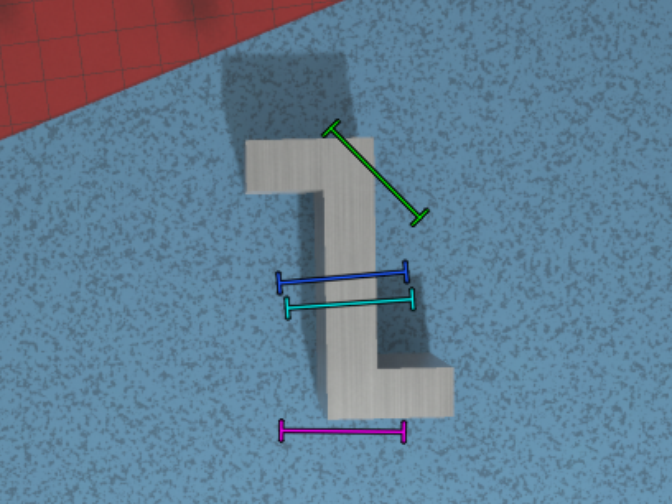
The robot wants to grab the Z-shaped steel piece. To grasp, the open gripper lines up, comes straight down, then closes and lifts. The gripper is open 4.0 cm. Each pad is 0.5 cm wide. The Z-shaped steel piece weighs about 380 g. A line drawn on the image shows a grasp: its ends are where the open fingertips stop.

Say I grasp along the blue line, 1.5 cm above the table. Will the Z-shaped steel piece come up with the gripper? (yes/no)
yes
